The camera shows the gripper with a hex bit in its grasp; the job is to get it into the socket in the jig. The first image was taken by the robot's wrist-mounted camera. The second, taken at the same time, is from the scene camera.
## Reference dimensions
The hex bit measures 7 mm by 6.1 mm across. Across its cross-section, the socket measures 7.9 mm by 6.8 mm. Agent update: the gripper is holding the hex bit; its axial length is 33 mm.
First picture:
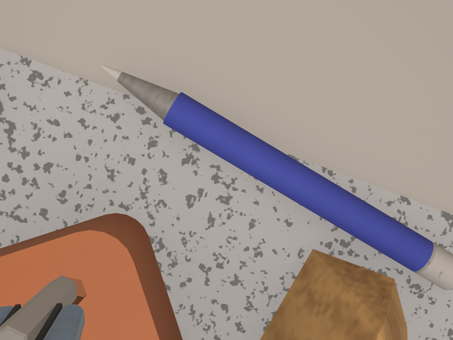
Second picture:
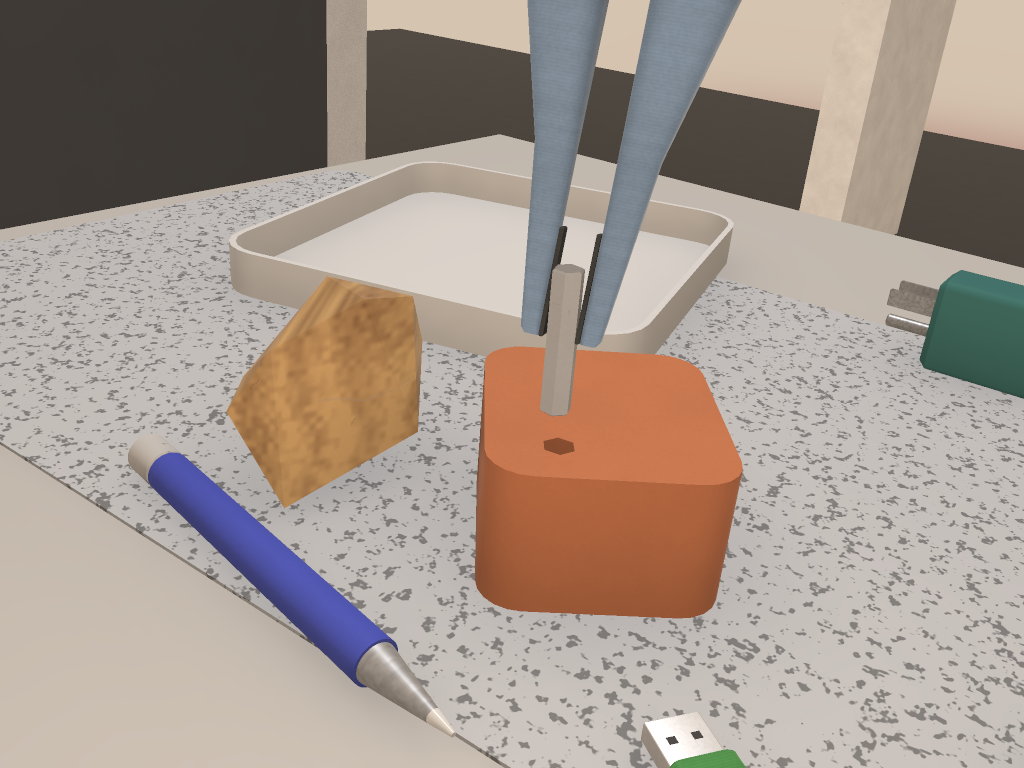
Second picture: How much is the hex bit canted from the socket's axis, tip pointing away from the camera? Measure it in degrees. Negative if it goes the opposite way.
-1
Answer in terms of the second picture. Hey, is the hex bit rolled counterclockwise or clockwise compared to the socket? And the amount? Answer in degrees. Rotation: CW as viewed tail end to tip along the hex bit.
16° clockwise
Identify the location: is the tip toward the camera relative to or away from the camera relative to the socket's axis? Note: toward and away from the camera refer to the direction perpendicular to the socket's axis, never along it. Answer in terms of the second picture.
toward
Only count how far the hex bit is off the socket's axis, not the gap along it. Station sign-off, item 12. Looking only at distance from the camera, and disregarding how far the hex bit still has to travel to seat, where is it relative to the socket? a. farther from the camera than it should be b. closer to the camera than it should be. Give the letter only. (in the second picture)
b
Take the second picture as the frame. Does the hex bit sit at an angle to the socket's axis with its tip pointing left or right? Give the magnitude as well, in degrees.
0°
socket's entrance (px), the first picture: (70, 291)
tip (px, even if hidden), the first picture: (63, 290)
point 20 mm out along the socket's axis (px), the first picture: (45, 318)
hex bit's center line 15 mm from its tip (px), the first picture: (42, 311)
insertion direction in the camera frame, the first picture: [-0.04, -0.03, 1.00]
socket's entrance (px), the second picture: (558, 446)
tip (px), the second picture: (555, 410)
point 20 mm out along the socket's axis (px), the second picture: (567, 366)
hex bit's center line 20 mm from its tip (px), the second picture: (563, 325)
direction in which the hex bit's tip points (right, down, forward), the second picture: [-0.07, 0.90, 0.43]
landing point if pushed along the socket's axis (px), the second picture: (550, 451)
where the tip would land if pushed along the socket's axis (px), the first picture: (75, 278)
